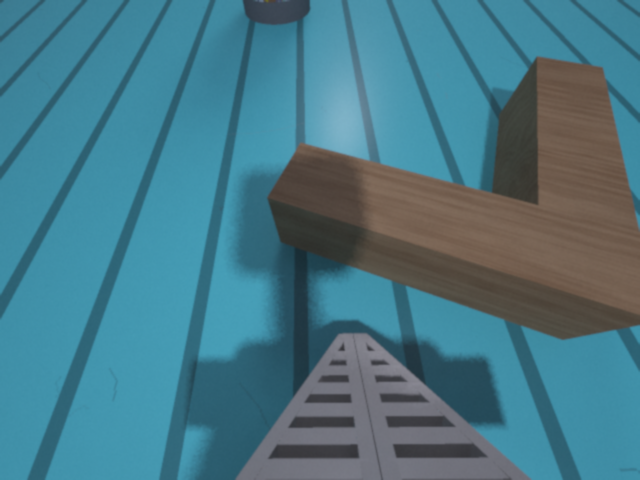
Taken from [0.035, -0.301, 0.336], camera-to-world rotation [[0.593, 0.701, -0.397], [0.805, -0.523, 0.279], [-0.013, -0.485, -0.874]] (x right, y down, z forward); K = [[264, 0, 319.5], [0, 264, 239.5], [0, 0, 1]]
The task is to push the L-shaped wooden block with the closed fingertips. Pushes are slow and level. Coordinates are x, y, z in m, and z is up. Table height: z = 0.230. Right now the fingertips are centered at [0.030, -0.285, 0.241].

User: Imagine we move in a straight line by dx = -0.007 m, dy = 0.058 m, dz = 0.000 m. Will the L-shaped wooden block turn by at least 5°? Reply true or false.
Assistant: false

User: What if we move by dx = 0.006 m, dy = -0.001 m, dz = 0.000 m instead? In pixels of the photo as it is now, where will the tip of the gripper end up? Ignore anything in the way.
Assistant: [364, 357]
